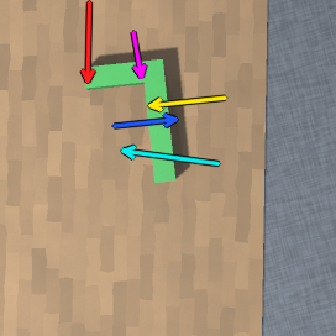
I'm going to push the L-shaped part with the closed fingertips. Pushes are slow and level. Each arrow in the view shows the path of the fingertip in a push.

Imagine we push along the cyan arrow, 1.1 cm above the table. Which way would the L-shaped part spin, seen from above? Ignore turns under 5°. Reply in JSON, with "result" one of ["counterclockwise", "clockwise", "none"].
{"result": "clockwise"}
